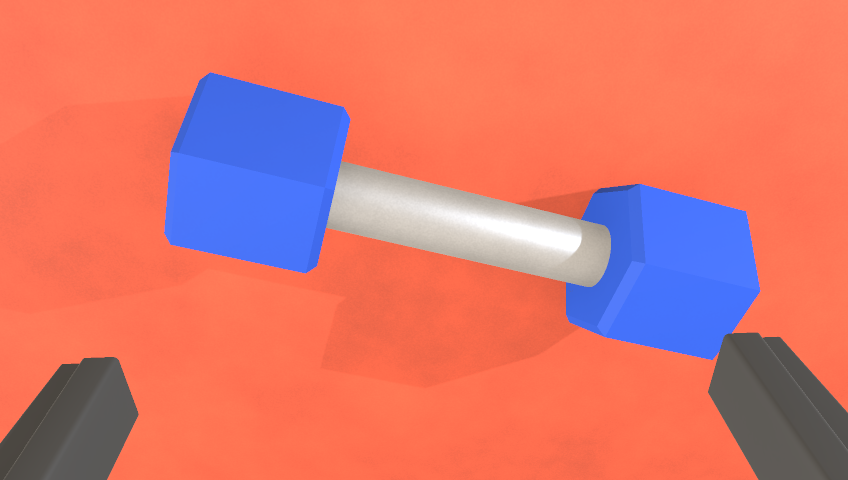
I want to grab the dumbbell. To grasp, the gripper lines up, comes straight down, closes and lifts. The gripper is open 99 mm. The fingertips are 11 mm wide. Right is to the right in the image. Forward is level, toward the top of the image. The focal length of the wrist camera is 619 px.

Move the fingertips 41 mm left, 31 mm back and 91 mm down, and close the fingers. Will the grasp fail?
Yes.

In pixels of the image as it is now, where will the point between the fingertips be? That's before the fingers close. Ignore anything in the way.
[288, 250]

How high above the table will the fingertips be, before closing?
54 mm
